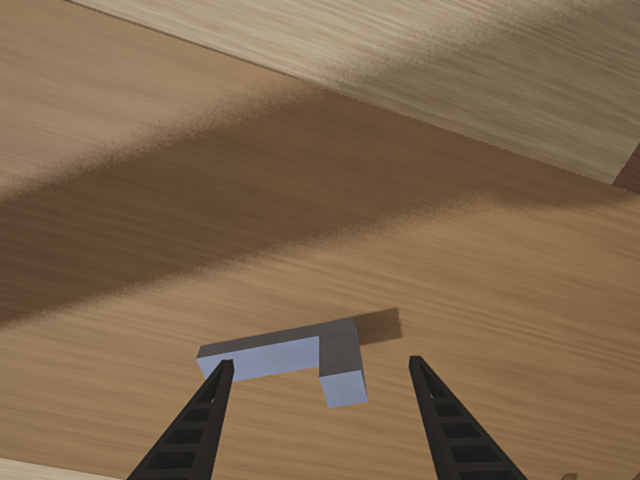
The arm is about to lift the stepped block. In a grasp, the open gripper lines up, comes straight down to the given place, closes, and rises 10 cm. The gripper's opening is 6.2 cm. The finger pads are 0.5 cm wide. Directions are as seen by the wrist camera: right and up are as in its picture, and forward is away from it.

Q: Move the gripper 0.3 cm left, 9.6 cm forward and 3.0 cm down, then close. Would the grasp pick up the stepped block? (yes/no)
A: yes
